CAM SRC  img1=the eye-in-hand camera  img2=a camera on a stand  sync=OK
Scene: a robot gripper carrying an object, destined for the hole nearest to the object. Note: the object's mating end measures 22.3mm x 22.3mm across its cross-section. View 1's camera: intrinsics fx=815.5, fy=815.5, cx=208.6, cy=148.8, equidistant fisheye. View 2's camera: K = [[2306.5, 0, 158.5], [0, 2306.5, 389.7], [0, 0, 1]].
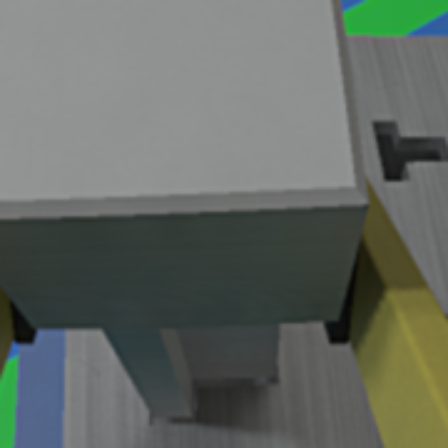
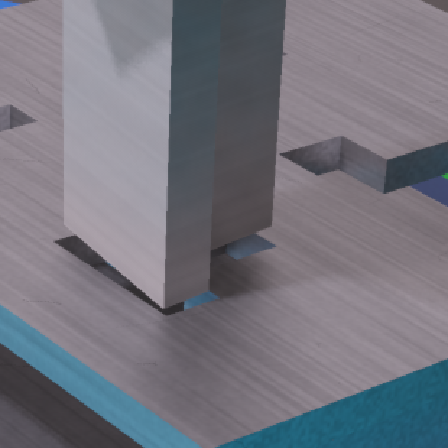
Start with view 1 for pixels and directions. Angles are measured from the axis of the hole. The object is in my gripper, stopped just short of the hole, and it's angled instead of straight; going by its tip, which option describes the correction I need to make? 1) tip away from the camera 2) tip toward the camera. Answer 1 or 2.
2
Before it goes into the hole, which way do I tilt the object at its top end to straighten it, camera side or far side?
Far side
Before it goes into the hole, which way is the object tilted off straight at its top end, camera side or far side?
Camera side
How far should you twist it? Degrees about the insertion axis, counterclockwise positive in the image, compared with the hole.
+2
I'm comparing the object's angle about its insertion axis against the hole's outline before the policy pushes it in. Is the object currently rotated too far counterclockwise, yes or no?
No.
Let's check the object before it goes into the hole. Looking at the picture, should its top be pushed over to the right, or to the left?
Right
